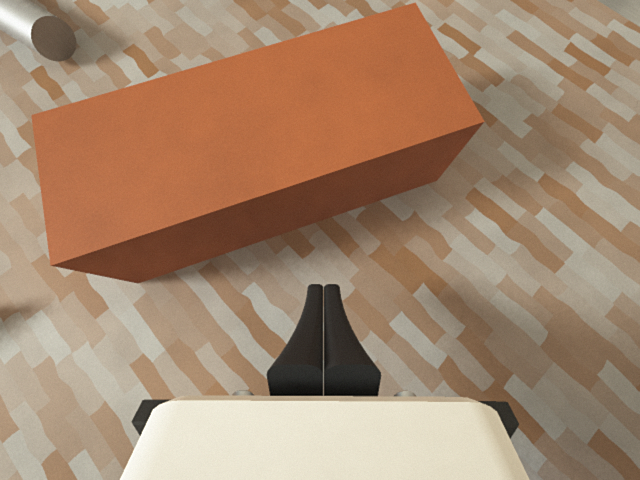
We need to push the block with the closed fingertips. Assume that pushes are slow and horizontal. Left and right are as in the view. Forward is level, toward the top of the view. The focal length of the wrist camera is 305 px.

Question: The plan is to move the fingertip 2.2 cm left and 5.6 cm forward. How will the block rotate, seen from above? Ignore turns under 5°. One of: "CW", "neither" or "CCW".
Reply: neither

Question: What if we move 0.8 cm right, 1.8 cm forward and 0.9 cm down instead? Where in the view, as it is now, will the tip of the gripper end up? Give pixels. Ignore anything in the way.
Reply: (343, 251)

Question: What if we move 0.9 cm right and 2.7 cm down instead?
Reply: (342, 297)
